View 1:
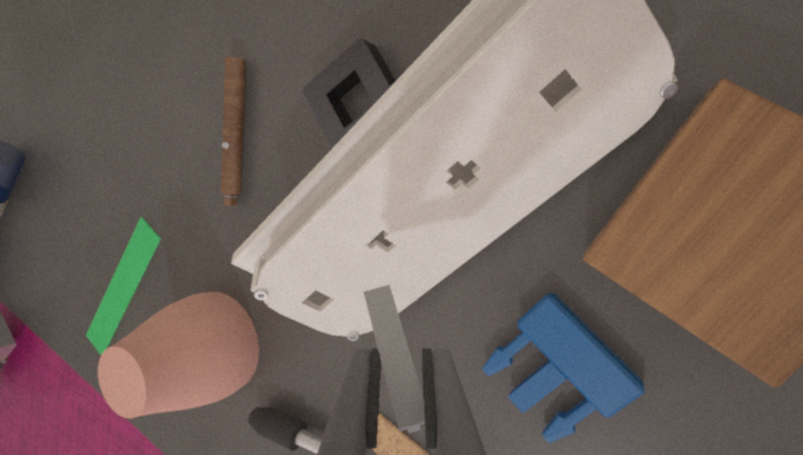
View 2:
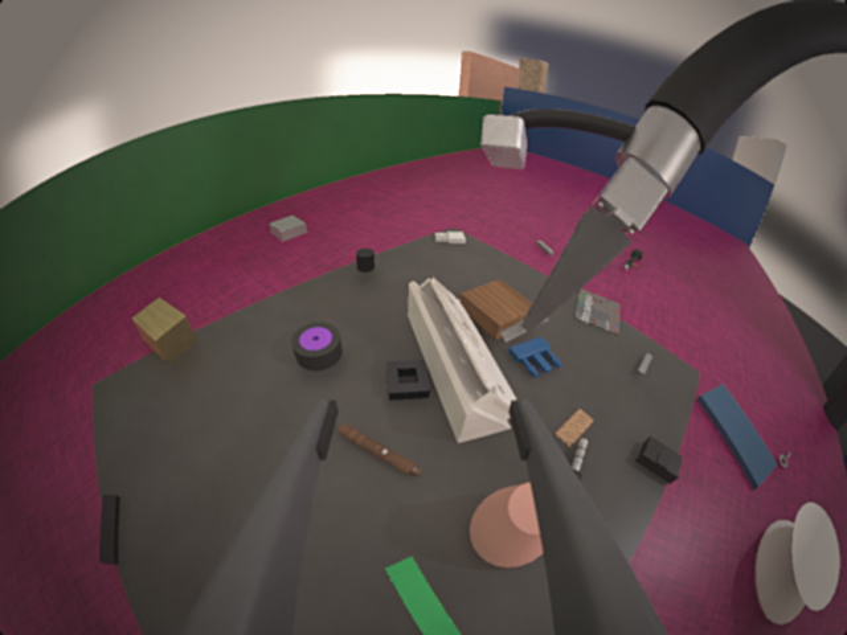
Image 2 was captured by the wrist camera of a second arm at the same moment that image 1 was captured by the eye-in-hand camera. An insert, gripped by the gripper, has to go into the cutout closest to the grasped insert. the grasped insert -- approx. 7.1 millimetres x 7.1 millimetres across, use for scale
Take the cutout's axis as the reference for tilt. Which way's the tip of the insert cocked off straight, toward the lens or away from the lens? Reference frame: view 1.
Toward
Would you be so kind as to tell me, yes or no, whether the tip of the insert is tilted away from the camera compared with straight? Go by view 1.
No
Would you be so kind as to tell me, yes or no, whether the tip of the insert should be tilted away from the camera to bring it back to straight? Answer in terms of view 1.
Yes
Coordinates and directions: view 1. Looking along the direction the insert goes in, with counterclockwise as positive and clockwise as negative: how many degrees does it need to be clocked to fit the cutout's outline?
39.7°
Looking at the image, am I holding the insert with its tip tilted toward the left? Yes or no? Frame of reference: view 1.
Yes
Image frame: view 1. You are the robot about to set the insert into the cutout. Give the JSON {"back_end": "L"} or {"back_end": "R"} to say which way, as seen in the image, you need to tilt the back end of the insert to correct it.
{"back_end": "L"}
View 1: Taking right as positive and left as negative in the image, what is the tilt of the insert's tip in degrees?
-7.6°
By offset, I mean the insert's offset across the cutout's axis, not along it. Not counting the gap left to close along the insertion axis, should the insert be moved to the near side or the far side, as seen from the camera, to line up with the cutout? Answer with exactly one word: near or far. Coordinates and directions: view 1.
far
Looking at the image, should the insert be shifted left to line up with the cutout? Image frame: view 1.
No
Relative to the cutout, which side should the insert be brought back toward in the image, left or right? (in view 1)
Right
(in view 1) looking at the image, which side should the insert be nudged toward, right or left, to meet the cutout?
right
